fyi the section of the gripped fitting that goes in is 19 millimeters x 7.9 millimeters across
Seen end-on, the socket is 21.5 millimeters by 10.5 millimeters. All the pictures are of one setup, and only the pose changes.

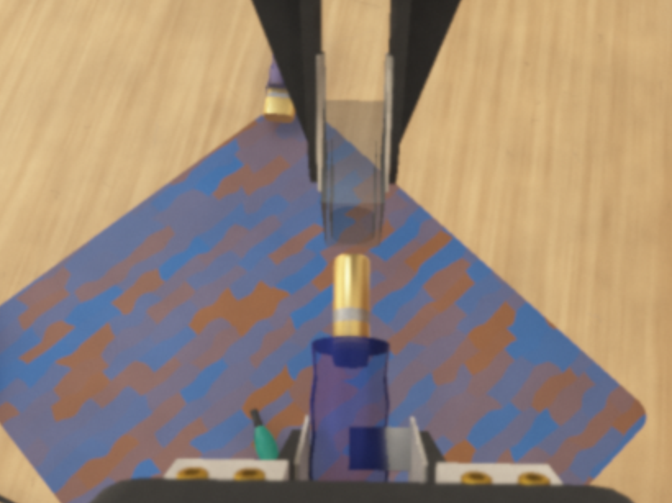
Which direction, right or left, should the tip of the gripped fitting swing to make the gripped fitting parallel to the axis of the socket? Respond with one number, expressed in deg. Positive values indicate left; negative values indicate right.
0
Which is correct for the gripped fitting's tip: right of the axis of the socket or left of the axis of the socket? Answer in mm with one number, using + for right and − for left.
0.0
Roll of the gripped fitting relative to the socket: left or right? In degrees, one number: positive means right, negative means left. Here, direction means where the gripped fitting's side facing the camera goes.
0
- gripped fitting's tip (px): (352, 268)
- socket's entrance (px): (352, 226)
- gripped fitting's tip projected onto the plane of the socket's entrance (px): (352, 226)
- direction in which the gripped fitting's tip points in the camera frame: [0.02, -0.98, 0.19]

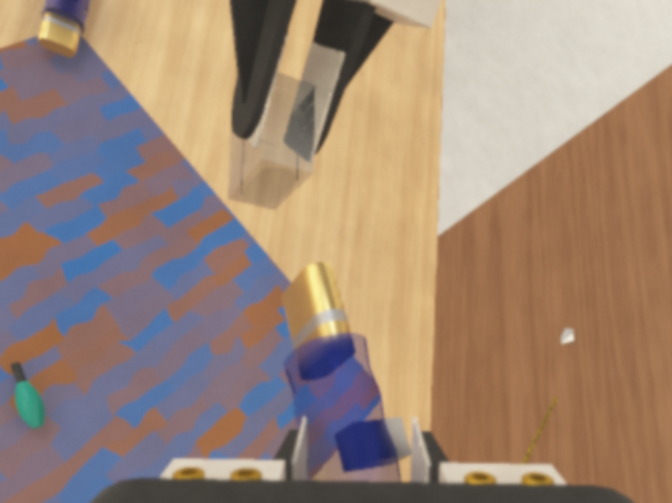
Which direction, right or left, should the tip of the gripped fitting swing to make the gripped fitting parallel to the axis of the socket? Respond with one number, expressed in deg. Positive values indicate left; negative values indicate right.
-13
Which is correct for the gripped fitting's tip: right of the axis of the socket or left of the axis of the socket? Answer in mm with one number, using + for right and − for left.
10.0
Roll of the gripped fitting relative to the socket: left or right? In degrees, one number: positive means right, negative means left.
0
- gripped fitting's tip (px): (306, 281)
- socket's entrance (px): (268, 186)
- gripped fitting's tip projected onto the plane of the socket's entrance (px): (308, 172)
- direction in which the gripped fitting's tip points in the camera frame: [-0.24, -0.92, 0.31]

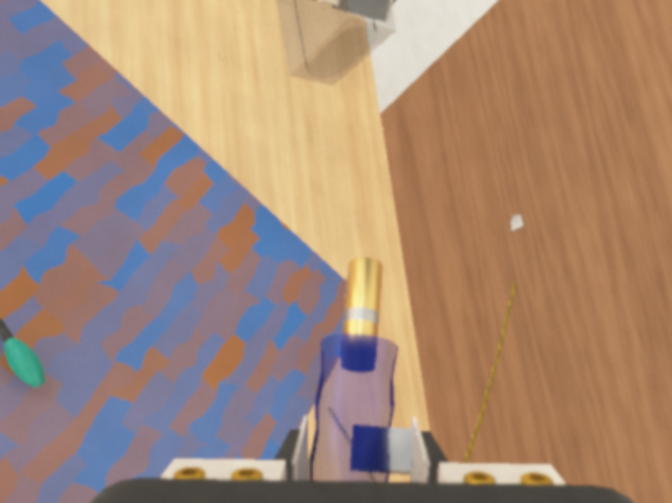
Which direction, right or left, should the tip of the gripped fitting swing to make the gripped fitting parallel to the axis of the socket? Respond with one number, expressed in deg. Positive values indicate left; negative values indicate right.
13
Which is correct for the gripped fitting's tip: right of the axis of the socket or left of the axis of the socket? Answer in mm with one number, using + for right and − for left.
-3.7
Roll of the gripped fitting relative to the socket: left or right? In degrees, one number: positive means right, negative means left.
-38
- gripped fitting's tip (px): (365, 273)
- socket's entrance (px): (340, 54)
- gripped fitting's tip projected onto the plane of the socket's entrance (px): (326, 61)
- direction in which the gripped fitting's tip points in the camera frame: [0.08, -0.96, 0.27]

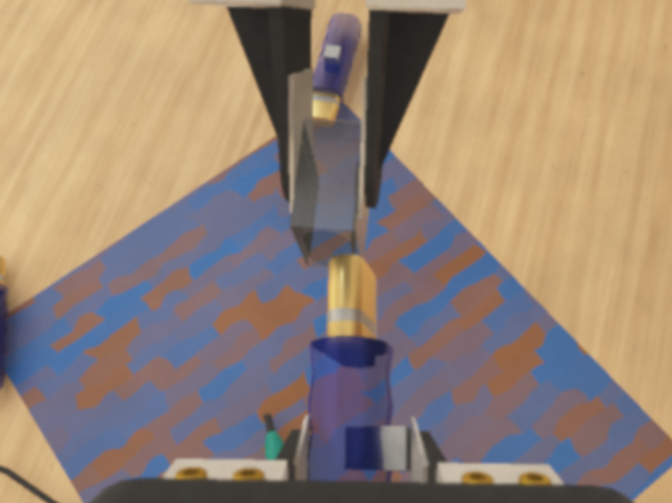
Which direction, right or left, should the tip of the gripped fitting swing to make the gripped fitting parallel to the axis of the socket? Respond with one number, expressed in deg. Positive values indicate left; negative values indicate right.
-5
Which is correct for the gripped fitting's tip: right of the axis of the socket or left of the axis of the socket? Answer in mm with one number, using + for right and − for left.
6.0
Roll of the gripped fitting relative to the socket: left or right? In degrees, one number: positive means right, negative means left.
-11
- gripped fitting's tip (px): (353, 268)
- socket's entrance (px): (329, 250)
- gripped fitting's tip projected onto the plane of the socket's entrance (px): (354, 258)
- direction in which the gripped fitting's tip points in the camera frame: [0.02, -0.98, 0.19]

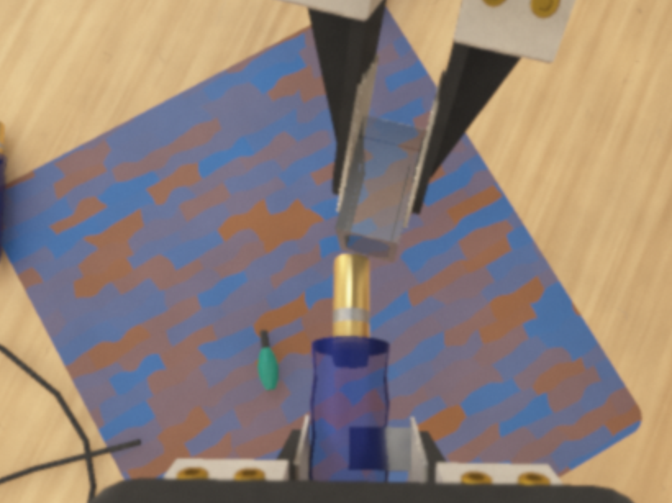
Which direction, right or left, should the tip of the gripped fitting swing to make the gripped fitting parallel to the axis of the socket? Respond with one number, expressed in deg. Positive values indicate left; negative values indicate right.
-12
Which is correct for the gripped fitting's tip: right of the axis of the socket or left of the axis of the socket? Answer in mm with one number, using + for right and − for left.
-2.1
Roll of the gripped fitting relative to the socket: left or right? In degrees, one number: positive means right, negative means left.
0
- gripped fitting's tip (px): (352, 268)
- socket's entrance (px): (366, 246)
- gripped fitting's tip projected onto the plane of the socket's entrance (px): (357, 244)
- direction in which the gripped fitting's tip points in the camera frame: [0.02, -0.98, 0.19]

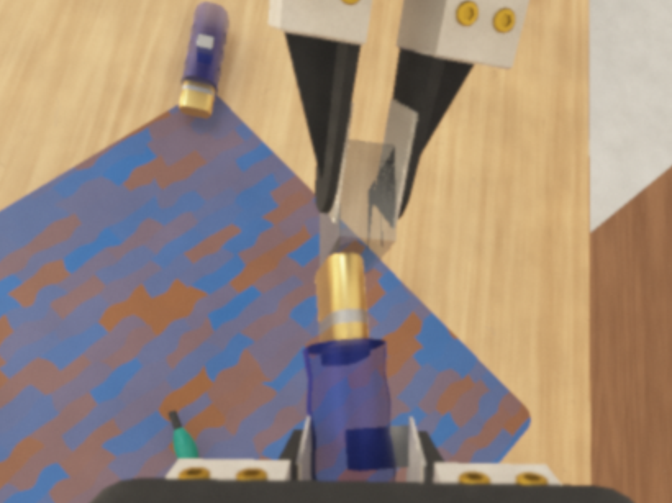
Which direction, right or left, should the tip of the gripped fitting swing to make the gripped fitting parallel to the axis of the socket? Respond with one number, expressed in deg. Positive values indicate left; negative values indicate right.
-4
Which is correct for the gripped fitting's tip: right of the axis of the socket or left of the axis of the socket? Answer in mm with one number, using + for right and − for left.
-4.1
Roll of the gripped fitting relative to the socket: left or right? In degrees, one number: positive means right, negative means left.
2
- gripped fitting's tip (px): (338, 265)
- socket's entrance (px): (355, 256)
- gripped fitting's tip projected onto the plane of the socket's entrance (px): (338, 233)
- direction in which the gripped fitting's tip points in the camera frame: [-0.07, -0.99, 0.12]

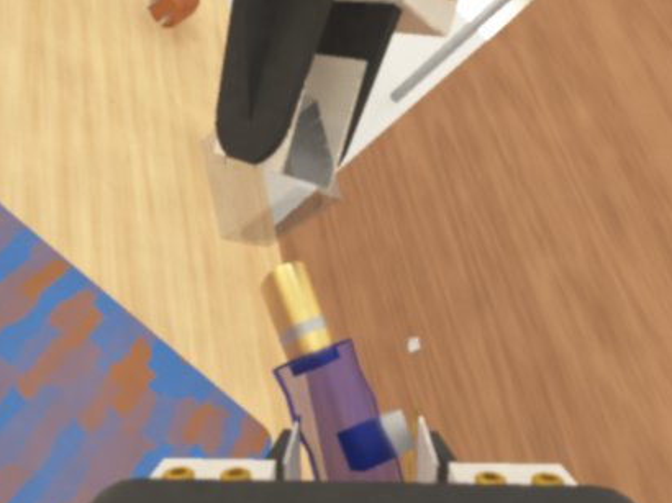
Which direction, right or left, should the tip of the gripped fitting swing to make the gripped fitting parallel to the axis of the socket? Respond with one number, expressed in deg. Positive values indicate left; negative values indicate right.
-8
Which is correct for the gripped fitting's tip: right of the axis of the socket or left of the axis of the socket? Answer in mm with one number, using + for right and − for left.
-2.8
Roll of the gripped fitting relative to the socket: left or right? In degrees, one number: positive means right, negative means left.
-33
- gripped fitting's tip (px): (279, 274)
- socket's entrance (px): (280, 219)
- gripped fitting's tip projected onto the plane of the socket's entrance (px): (269, 227)
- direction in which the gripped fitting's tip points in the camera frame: [-0.36, -0.93, 0.01]

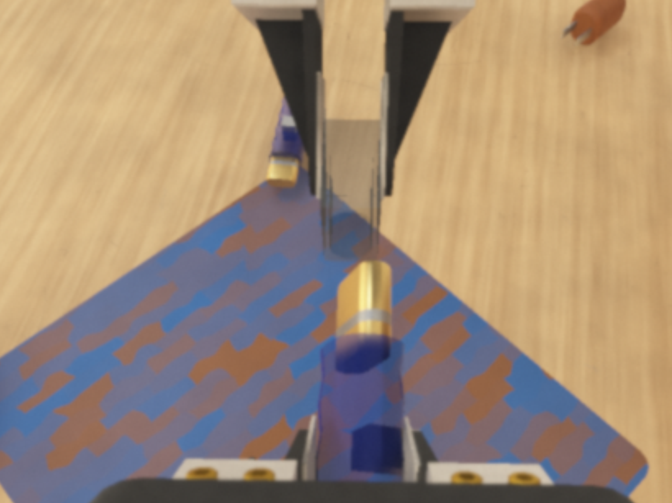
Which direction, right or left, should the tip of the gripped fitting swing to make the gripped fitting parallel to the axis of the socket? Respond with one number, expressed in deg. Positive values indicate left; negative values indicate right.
1
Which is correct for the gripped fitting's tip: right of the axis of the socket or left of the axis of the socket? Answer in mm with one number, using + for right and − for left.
3.3
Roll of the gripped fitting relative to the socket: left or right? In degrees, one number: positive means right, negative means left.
25
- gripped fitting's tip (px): (363, 277)
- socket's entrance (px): (350, 236)
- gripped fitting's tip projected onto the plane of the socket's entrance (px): (364, 240)
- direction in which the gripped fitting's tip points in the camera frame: [0.03, -0.94, 0.33]
